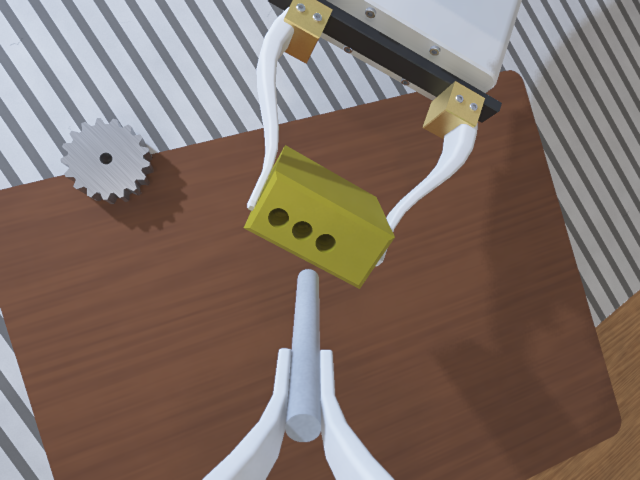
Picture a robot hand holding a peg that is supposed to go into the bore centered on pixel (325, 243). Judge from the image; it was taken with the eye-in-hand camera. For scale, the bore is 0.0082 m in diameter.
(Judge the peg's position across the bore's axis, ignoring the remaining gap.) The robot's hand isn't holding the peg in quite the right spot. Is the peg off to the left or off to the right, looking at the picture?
It's off to the left.

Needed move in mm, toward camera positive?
2.4 mm

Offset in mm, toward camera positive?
-2.4 mm

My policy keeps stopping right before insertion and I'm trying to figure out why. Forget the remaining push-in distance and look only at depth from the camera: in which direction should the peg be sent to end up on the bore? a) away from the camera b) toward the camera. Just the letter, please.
b
